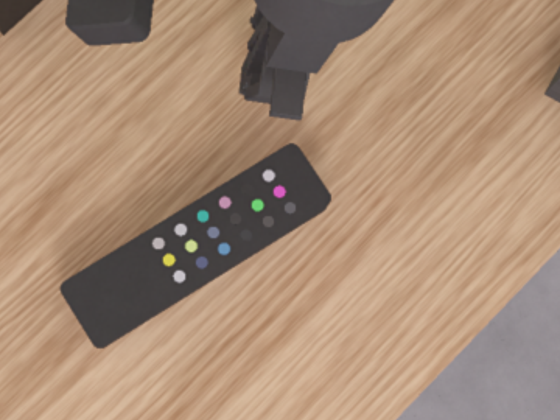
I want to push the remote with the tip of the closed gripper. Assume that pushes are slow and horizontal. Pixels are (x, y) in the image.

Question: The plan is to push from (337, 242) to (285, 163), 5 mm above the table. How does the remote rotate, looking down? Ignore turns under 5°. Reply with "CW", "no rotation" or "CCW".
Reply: CCW
